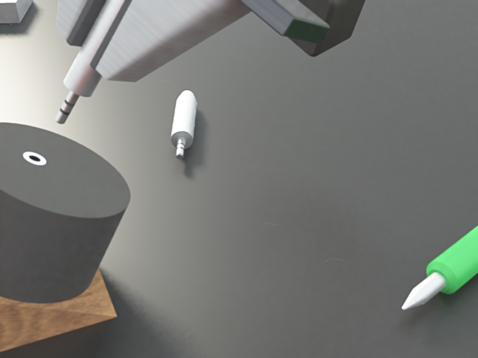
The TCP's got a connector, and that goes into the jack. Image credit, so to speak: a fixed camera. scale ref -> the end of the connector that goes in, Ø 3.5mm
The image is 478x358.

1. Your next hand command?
Tilt the connector's tail end 5° left and 4° away from the camera, pivoting on its tip. Shift the connector 2.8 mm left and 3.2 mm towards the camera. Then guide it straight in.

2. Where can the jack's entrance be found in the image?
(34, 158)

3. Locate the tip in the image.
(59, 121)

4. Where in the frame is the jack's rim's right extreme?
(40, 160)

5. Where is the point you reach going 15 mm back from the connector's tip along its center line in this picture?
(79, 85)

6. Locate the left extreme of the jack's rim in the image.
(28, 156)

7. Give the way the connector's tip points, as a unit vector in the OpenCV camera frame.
[-0.53, 0.76, 0.38]

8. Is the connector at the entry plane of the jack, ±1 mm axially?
No

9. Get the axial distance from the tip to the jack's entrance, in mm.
14.3

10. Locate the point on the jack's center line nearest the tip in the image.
(49, 122)

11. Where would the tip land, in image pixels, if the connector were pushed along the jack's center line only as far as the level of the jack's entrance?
(44, 157)

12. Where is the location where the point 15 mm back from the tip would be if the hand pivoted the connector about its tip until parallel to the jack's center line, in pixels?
(75, 82)
